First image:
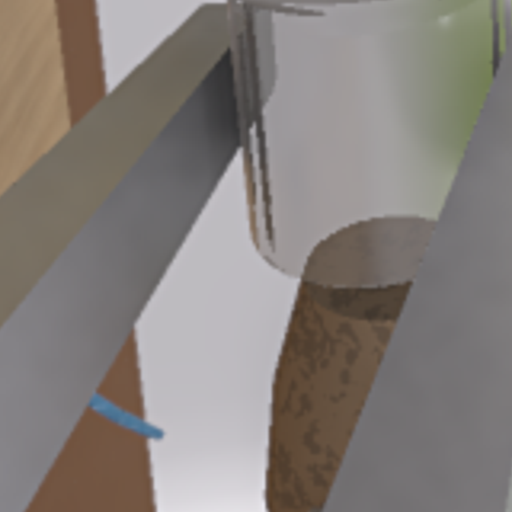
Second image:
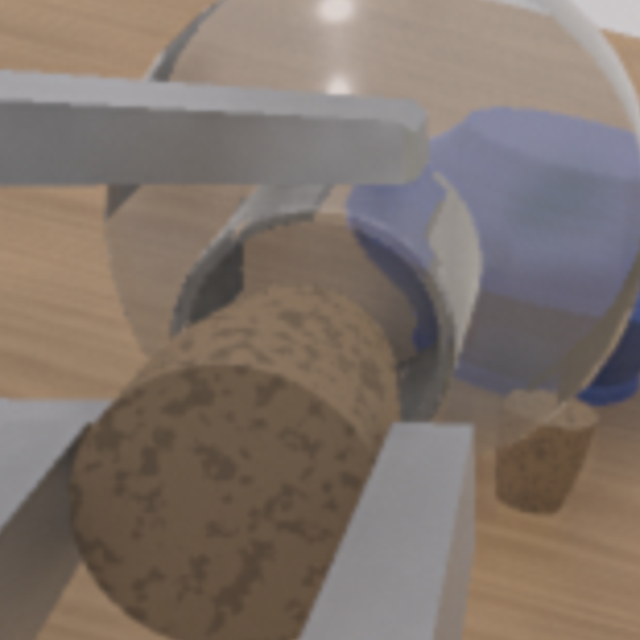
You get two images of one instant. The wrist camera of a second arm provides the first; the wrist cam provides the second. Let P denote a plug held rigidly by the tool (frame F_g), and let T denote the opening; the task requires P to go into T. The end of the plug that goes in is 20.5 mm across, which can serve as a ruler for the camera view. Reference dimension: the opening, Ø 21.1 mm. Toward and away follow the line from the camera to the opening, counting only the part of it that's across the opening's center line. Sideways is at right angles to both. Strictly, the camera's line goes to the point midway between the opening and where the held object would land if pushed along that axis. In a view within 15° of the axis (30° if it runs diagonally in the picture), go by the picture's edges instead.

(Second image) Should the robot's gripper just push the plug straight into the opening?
Not yet. Swing the plug's tail end 5° toward the camera, pivoting on its leading end. Then push it straight in.
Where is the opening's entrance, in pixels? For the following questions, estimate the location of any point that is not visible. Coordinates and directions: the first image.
(388, 202)
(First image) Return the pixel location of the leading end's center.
(390, 265)
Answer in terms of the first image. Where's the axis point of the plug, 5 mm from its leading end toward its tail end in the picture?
(389, 313)
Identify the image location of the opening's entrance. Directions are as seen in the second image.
(313, 343)
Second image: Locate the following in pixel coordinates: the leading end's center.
(299, 373)
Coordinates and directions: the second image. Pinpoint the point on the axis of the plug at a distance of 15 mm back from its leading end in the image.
(253, 460)
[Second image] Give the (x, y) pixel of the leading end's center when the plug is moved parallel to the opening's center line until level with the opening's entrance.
(313, 346)
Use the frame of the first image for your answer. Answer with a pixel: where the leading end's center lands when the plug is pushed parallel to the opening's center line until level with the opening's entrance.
(386, 202)
